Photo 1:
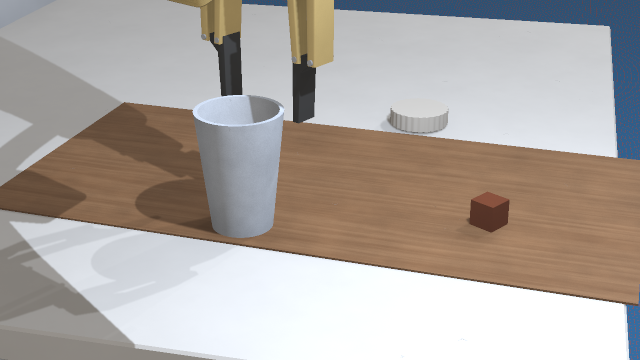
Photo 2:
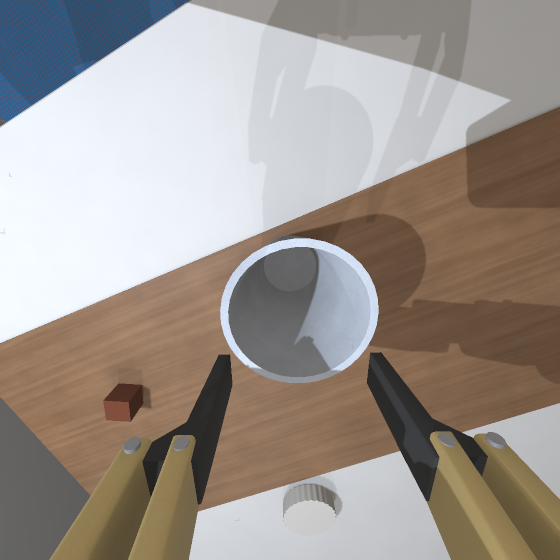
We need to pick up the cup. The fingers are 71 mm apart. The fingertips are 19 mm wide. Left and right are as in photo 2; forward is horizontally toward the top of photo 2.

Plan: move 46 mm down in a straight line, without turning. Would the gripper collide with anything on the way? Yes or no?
No
